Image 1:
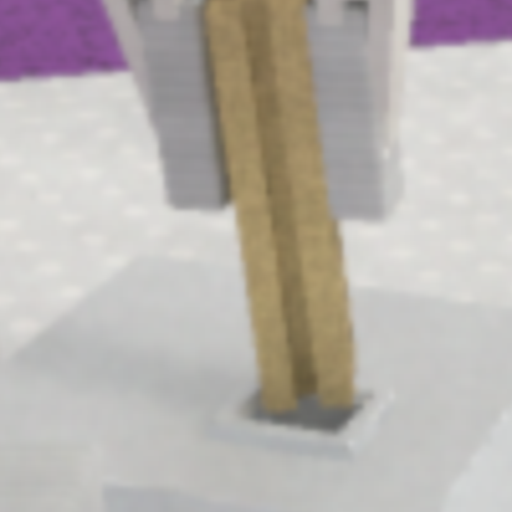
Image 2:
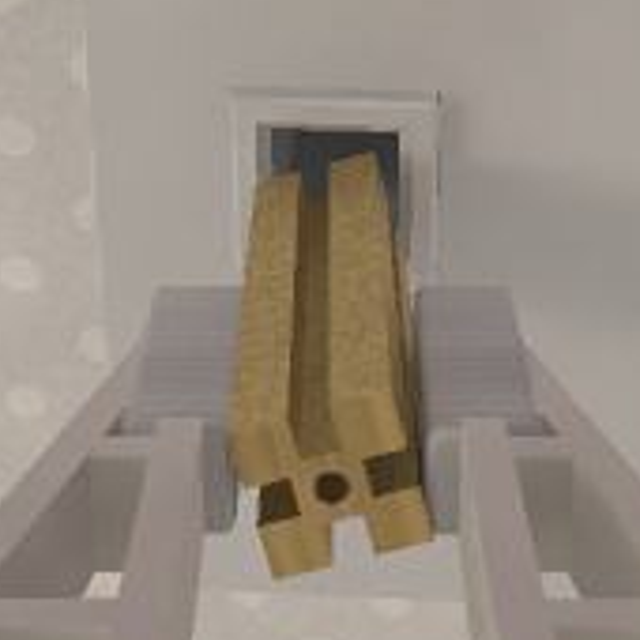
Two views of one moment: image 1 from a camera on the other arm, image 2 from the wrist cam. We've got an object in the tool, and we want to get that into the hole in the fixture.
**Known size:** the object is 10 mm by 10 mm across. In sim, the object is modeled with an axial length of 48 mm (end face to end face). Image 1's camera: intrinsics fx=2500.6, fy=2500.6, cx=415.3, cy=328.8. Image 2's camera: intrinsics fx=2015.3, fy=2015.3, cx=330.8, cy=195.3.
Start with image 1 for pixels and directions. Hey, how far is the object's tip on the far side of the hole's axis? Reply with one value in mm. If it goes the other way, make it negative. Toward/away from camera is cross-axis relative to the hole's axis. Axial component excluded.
1.8

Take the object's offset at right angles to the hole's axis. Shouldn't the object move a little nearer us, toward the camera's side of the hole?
Yes

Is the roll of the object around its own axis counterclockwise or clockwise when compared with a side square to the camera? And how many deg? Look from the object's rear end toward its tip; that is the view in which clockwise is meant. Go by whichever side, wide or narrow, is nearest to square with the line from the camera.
Clockwise, 7 deg

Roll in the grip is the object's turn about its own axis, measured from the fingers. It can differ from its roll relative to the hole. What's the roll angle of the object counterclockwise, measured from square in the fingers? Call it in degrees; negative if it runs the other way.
16

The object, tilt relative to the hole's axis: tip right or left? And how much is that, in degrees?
Right, 8 deg

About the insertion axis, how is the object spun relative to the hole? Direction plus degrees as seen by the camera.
CCW 16°

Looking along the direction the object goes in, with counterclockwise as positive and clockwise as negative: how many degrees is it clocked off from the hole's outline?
16°

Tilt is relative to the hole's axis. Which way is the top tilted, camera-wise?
Toward the camera.

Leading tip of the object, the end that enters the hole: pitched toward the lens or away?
Away

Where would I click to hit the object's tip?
[311, 384]

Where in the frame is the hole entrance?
[303, 404]

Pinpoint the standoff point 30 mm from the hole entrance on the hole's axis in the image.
[312, 148]

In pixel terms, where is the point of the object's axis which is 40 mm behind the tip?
[267, 61]

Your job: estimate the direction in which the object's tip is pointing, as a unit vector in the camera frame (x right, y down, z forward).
[0.09, 0.85, 0.52]

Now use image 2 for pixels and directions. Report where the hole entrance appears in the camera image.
[334, 192]

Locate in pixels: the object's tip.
[331, 223]

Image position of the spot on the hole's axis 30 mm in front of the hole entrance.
[300, 408]

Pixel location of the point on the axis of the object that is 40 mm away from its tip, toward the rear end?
[331, 429]

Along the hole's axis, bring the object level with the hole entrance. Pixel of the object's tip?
[333, 213]

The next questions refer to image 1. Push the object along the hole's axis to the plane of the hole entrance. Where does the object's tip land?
[310, 398]

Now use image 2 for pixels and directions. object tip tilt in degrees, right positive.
-3

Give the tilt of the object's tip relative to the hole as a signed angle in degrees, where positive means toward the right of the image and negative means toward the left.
-3°
